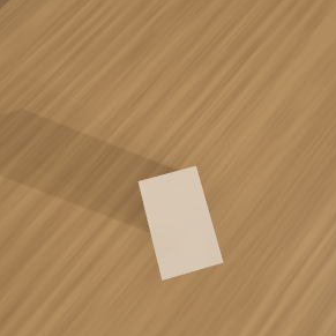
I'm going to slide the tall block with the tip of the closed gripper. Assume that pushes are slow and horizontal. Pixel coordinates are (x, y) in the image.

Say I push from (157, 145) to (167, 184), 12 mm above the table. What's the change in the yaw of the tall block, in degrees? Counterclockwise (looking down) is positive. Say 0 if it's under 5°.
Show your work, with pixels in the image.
In the image, it goes mostly down.
The center of mass is at (175, 210). Projected to the push's height, it's at (173, 205).
The push's line passes through the center of mass.
Pushing down, through the center of mass, slides it with almost no turn.
Answer: 0
